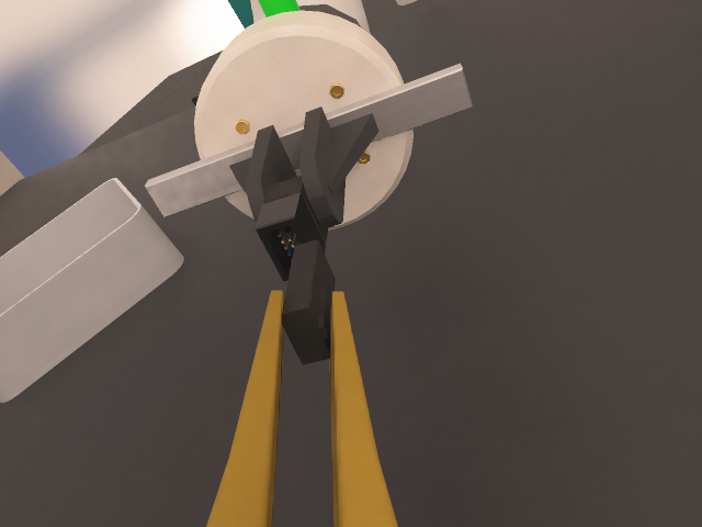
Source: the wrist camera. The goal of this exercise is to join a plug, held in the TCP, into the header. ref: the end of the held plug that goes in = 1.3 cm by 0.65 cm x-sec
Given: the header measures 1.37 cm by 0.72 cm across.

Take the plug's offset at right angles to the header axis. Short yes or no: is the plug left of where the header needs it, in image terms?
No

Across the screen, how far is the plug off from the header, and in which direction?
7.1 mm to the right

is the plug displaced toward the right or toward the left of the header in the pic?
toward the right

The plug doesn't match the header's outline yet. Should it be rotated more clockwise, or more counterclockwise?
It should be rotated more counterclockwise.

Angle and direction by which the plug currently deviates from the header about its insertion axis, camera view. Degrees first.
2° clockwise

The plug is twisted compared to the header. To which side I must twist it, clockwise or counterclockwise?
Counterclockwise

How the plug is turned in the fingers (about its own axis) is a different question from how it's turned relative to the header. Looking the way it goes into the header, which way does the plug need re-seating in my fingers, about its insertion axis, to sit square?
Clockwise
